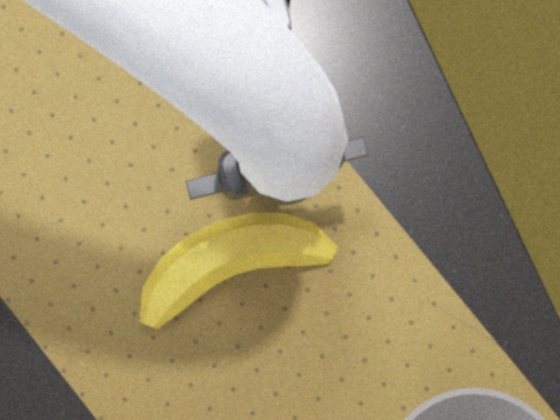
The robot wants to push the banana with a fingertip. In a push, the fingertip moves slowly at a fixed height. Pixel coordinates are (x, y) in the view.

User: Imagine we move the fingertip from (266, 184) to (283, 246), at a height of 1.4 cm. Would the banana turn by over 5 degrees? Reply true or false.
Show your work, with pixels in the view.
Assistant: In the view, it goes mostly down.
The center of mass is at (229, 257).
The push's line passes right of the center of mass.
Pushing down, right of the center of mass, turns it clockwise.
Answer: true
